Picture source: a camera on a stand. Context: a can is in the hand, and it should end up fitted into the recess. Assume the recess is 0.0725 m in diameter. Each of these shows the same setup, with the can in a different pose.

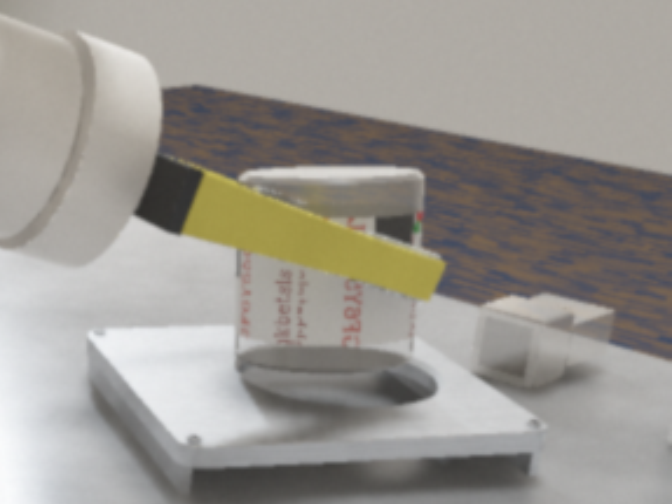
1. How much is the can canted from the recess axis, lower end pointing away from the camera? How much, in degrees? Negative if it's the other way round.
-7
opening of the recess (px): (338, 371)

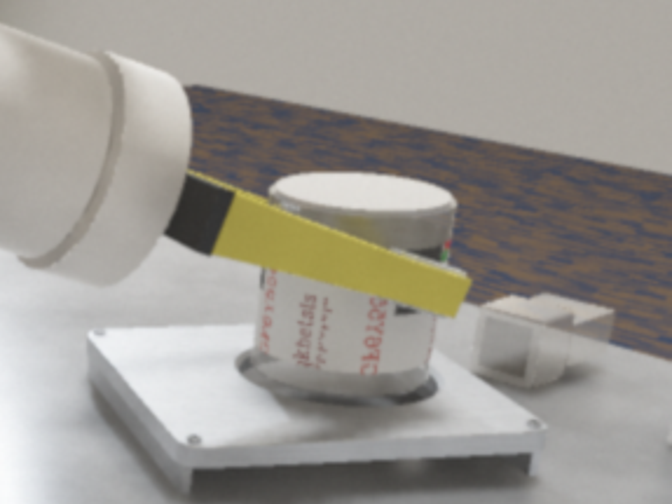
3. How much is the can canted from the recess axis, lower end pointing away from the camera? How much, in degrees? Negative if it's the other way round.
0
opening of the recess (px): (338, 371)

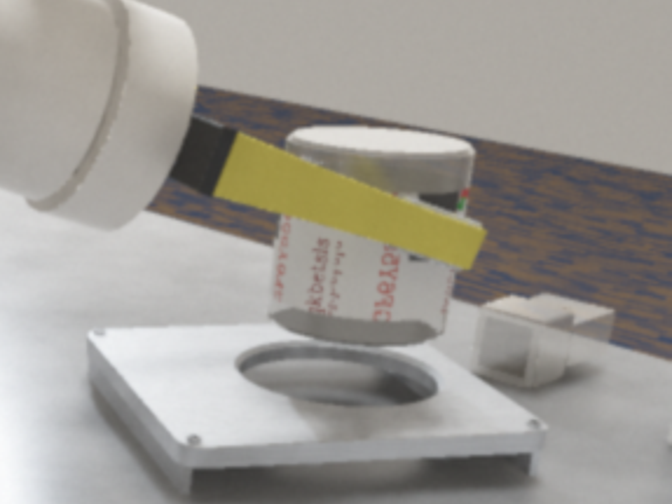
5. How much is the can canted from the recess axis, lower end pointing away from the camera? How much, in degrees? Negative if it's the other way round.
-3
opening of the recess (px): (338, 371)

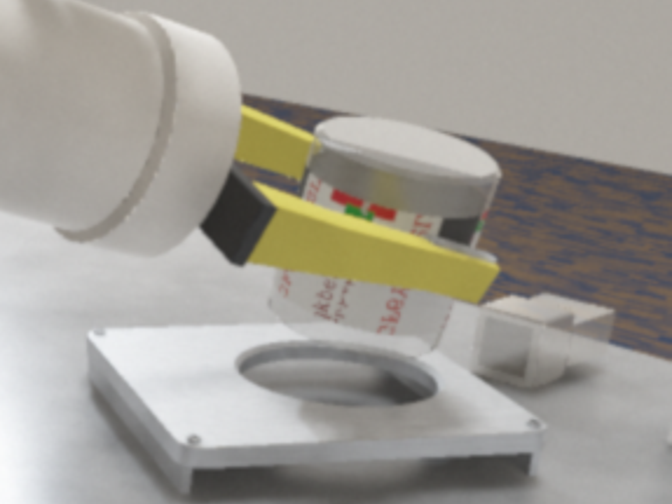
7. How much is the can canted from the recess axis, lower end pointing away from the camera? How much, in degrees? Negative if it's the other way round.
5
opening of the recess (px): (338, 371)

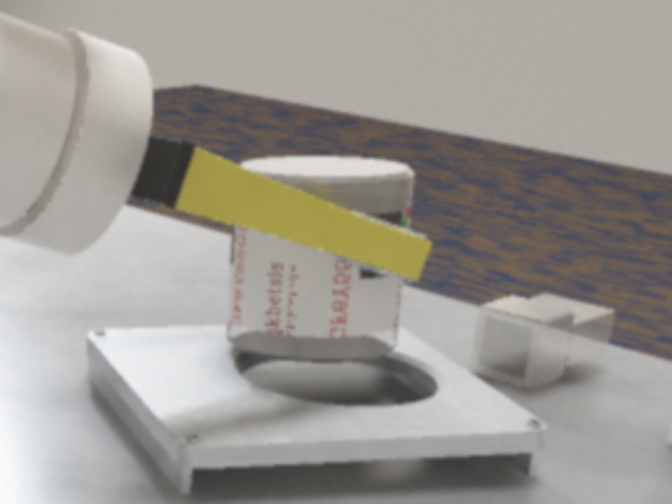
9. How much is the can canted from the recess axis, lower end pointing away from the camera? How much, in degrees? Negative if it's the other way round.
-4
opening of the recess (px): (338, 371)

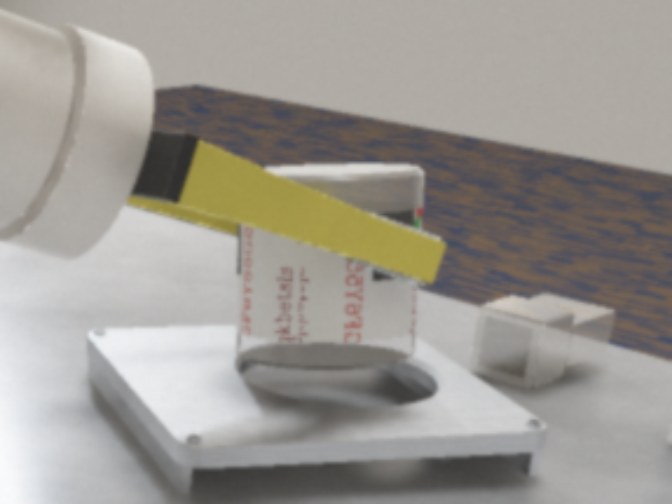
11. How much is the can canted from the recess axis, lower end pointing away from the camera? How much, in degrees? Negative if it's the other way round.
-8
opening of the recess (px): (338, 371)

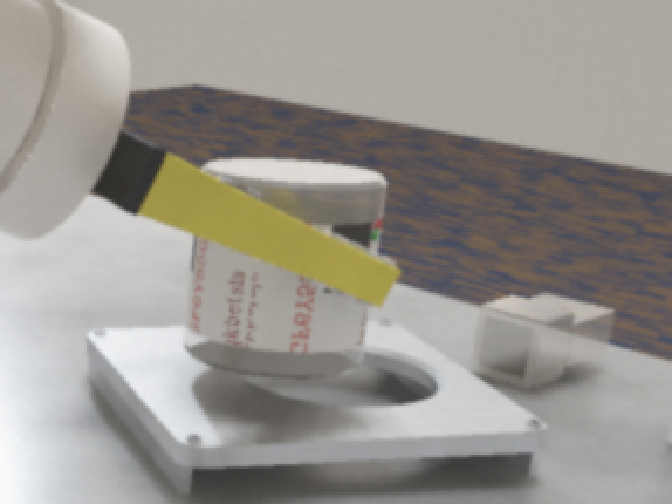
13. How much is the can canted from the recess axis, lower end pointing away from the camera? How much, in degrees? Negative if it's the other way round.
-4
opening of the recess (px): (338, 371)

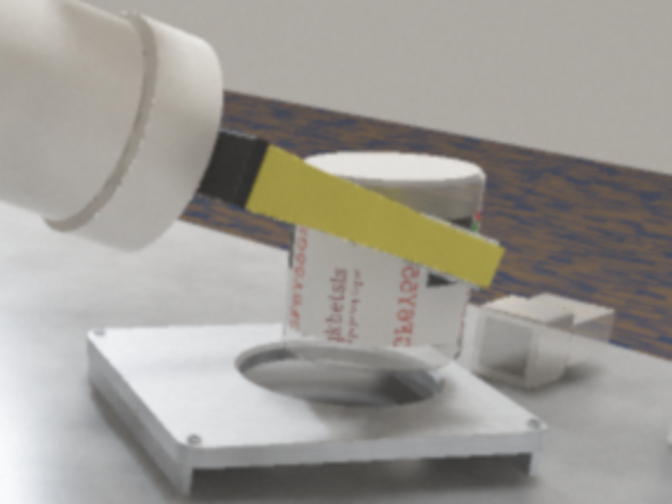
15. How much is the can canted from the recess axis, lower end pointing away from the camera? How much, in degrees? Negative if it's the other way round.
-2
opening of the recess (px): (338, 371)
